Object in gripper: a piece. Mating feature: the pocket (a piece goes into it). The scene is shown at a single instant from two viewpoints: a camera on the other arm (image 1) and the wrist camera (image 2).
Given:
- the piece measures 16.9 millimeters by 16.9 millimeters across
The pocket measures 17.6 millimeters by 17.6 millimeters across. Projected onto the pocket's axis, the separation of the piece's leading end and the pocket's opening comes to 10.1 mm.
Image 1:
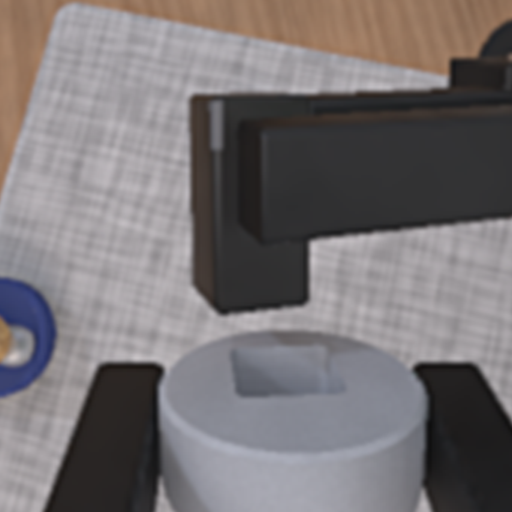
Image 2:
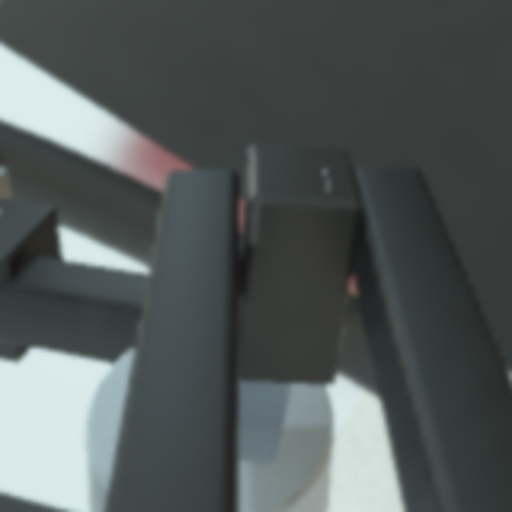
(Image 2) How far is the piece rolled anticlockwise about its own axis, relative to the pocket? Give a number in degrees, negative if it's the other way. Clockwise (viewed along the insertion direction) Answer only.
+14

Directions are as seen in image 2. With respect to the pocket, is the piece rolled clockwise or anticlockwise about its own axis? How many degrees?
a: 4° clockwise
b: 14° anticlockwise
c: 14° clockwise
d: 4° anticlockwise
b

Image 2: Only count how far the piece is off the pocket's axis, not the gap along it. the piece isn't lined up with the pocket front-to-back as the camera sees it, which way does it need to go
forward, toward the camera

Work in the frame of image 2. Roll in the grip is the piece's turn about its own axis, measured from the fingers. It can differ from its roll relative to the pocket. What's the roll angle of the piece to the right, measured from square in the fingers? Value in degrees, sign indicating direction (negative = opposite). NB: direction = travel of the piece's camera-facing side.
0

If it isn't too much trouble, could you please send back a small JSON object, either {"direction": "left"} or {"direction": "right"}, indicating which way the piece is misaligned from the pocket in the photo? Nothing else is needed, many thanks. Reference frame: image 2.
{"direction": "right"}

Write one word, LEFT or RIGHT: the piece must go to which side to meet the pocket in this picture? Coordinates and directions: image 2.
LEFT

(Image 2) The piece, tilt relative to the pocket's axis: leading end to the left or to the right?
Left
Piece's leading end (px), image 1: (248, 298)
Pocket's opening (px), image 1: (285, 369)
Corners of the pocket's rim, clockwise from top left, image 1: (229, 348), (326, 345), (348, 393), (236, 398)
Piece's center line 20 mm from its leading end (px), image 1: (248, 184)
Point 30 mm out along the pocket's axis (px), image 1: (286, 194)
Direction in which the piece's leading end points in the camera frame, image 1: [0.01, 0.99, 0.15]
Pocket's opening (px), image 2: (233, 411)
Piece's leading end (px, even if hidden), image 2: (282, 348)
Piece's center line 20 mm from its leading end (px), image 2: (293, 251)
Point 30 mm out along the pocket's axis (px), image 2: (236, 264)
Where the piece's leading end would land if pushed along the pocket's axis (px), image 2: (280, 394)
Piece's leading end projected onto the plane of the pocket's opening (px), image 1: (249, 352)
